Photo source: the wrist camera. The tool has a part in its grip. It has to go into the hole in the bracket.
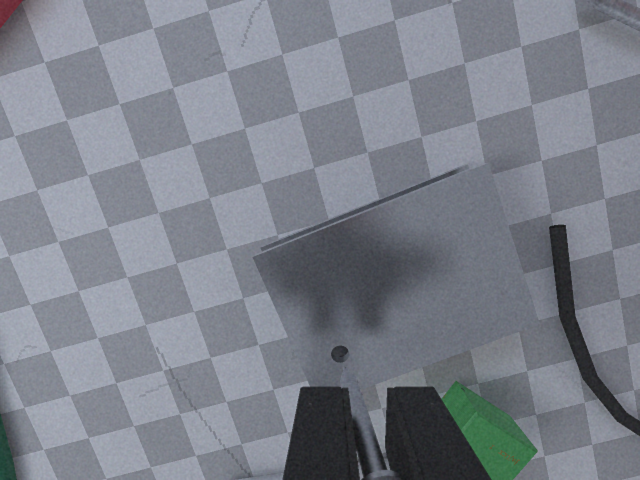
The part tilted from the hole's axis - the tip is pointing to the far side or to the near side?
near side

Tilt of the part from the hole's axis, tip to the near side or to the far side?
near side

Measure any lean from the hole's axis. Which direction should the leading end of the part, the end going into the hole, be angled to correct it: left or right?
right

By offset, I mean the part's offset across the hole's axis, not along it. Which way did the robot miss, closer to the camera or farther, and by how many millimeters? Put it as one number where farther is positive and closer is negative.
-1 mm

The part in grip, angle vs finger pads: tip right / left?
left

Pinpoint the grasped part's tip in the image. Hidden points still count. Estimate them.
(344, 367)

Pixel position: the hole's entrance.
(340, 354)

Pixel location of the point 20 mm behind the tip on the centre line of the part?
(360, 423)

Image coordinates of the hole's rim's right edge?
(349, 353)

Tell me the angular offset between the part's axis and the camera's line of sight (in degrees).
31

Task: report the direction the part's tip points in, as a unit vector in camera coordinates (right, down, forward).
[-0.09, -0.19, 0.98]

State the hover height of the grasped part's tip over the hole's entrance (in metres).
0.009

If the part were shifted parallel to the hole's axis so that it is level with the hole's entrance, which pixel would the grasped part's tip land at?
(342, 350)
